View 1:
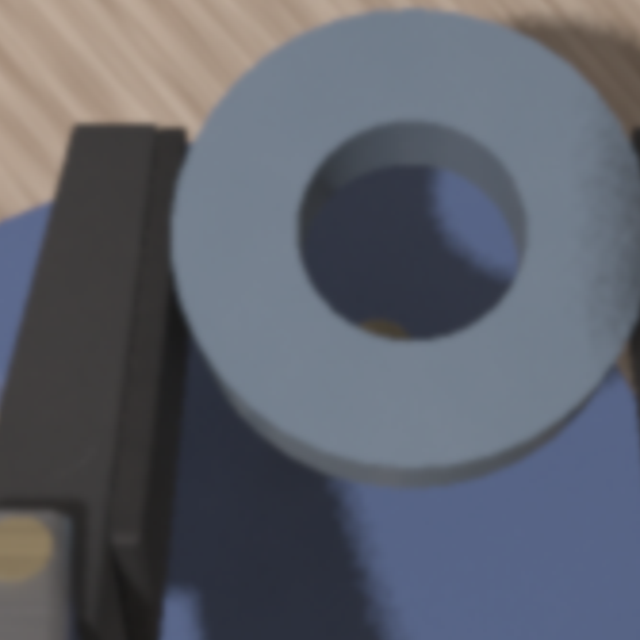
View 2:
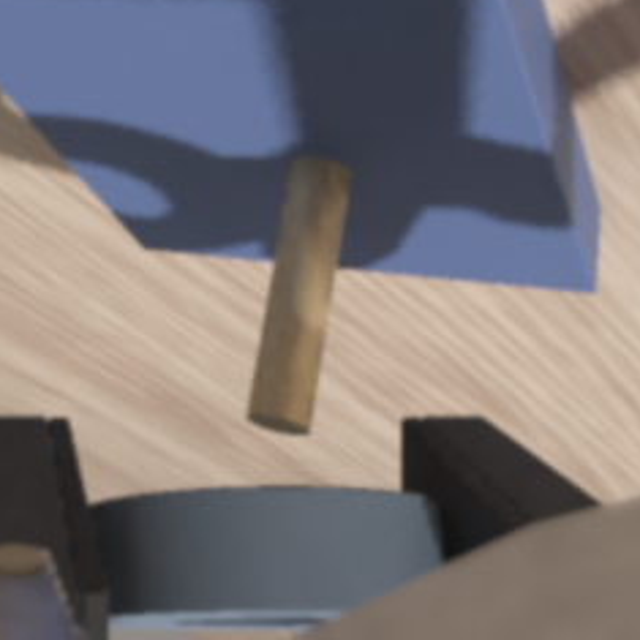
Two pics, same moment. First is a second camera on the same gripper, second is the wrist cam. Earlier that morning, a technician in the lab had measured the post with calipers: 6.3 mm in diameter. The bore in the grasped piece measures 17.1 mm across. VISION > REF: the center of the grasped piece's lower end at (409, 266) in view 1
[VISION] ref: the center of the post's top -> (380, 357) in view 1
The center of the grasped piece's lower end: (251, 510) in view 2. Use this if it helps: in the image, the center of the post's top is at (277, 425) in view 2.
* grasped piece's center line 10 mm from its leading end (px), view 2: (261, 620)
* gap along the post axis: 0.75 cm
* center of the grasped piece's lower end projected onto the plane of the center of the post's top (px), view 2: (264, 435)
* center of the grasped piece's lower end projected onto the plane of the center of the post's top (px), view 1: (383, 288)
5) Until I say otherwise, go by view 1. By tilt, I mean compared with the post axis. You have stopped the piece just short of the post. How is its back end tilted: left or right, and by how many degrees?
Left, 16.2°
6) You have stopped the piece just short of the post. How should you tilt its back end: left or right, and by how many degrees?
Right, 16.2°
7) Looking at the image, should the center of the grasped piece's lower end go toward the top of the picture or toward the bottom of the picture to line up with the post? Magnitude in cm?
0.59 cm down
